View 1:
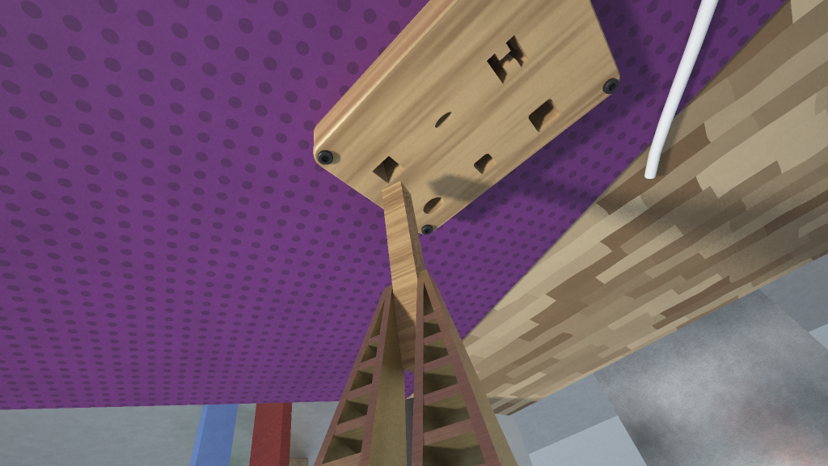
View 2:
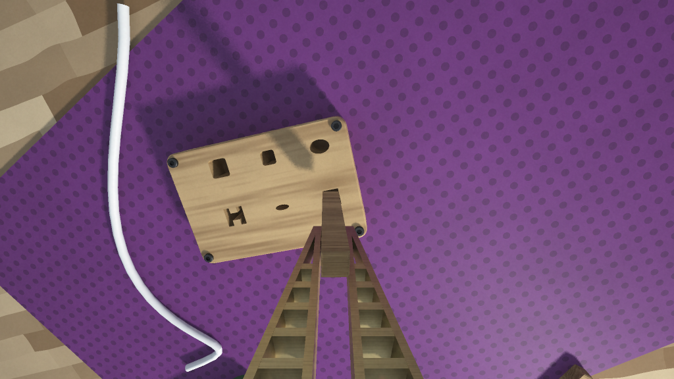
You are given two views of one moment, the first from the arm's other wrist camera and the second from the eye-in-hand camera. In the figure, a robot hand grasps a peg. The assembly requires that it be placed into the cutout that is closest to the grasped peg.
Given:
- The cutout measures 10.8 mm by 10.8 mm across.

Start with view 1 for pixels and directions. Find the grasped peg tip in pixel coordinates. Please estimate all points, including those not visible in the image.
(396, 191)

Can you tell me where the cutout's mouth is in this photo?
(388, 170)

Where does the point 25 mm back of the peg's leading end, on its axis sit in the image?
(402, 233)

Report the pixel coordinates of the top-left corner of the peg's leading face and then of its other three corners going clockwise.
(383, 189), (399, 181), (408, 192), (393, 200)

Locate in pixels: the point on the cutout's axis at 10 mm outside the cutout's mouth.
(392, 182)

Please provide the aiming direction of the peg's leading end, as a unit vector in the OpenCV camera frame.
[-0.13, -0.74, 0.66]

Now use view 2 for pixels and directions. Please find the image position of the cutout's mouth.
(331, 197)

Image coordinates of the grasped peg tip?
(330, 198)

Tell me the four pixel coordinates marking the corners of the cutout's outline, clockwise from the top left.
(321, 191), (337, 188), (341, 203), (325, 207)

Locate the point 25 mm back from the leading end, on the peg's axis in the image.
(331, 212)

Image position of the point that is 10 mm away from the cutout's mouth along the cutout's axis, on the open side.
(330, 202)

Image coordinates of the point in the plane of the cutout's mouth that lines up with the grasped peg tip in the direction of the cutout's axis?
(331, 192)

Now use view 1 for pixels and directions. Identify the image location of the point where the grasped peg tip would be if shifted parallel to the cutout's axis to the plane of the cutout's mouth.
(391, 175)

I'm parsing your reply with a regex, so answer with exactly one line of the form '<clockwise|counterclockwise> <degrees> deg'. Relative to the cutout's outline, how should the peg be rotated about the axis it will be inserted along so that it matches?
counterclockwise 13.2 deg

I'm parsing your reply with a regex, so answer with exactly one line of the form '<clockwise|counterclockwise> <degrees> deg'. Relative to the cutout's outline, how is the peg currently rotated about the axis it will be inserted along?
clockwise 13.2 deg

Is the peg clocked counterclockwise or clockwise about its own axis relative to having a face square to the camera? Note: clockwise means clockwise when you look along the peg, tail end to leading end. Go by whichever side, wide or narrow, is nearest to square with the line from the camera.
Counterclockwise

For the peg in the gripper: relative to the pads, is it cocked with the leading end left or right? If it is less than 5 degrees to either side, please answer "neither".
neither

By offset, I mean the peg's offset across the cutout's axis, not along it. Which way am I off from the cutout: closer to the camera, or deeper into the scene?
Deeper into the scene.

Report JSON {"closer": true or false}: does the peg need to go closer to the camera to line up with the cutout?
{"closer": true}

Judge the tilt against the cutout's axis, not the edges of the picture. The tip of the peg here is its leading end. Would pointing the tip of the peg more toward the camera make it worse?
Yes

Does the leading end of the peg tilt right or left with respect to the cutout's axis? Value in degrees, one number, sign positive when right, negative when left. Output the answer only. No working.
+4.5

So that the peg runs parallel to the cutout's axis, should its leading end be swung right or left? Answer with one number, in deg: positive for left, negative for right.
+4.5
